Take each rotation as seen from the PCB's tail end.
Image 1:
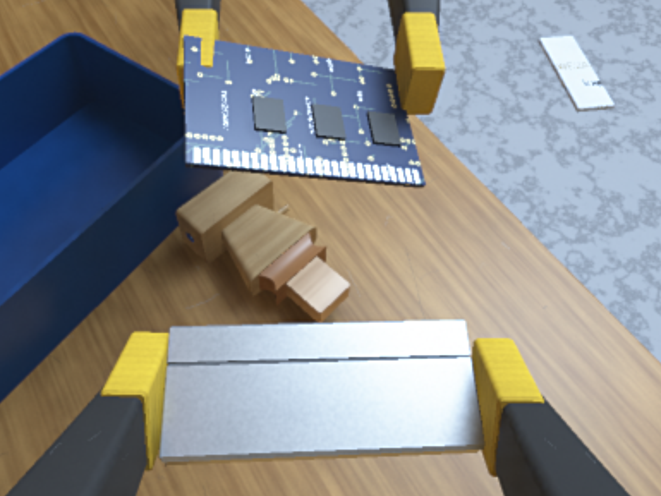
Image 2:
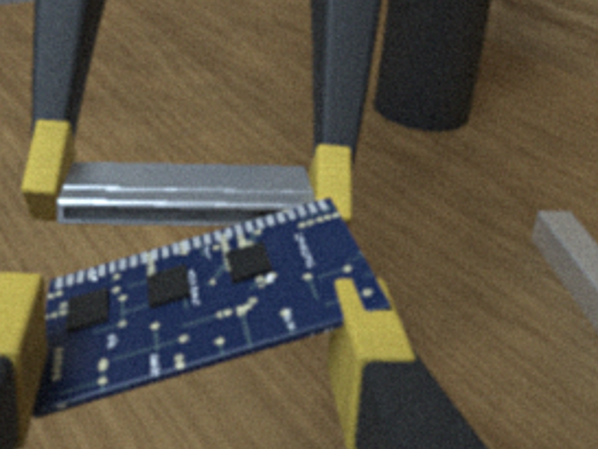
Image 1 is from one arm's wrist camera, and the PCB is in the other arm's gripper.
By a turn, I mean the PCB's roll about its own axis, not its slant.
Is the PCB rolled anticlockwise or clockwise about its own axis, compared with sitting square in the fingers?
anticlockwise
